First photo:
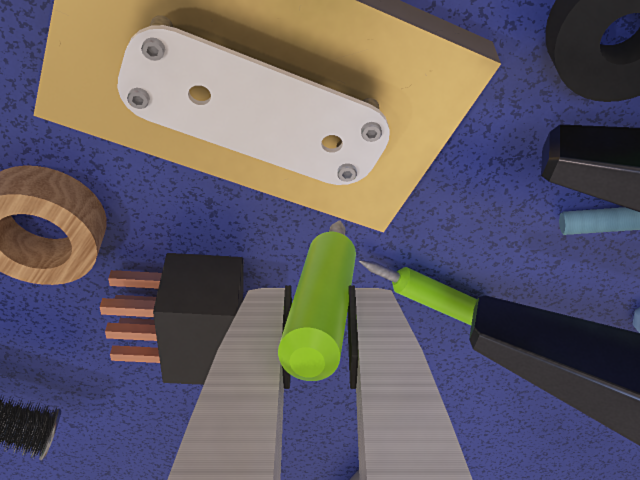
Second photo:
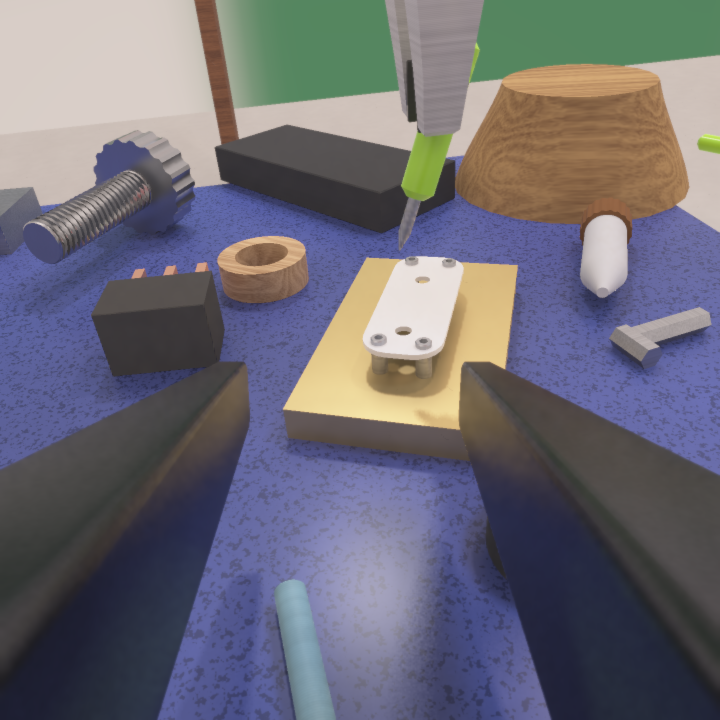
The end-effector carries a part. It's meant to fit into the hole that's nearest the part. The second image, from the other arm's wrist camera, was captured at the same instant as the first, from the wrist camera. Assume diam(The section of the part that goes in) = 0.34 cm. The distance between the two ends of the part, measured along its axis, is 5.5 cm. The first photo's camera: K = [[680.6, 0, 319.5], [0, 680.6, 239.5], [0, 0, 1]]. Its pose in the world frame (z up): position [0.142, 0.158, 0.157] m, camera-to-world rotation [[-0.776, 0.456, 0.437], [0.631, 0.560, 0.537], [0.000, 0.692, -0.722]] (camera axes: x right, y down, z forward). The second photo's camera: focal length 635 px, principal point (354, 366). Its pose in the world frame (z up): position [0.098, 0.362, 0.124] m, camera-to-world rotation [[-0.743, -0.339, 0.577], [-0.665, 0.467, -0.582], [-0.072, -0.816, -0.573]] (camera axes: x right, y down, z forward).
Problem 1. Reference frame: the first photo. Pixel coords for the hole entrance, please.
(332, 143)

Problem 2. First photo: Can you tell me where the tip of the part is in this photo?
(339, 221)

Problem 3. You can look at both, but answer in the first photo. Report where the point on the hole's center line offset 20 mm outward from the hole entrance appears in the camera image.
(333, 197)

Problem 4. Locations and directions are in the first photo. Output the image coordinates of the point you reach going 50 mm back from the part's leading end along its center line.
(311, 345)

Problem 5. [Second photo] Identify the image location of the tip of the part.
(399, 250)

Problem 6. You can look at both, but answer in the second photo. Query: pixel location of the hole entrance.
(403, 330)

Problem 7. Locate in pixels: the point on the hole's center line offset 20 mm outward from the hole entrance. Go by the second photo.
(401, 271)

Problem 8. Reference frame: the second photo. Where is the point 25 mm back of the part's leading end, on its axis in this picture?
(426, 159)

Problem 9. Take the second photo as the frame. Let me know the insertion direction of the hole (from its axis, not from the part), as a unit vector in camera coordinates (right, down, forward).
[0.07, 0.82, 0.57]

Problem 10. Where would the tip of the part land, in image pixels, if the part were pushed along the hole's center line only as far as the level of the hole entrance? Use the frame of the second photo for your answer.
(402, 333)

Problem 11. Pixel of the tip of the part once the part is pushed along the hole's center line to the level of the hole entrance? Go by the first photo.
(337, 146)

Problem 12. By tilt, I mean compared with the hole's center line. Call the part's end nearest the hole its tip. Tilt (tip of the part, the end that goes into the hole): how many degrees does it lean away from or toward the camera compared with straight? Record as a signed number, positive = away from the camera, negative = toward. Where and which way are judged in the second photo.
-11°

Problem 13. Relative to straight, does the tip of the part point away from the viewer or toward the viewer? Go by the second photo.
toward

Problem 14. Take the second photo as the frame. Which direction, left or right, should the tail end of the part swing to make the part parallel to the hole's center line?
Left

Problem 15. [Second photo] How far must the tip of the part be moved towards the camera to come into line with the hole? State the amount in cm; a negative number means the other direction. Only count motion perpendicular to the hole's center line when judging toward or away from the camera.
-0.14

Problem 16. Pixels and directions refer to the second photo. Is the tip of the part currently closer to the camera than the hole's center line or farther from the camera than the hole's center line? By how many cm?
Closer, 0.14 cm

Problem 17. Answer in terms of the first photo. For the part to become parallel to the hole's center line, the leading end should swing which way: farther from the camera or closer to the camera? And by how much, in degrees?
Closer, 21°

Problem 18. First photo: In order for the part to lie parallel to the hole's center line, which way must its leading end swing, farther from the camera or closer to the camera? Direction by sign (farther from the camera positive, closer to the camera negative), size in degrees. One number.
-21
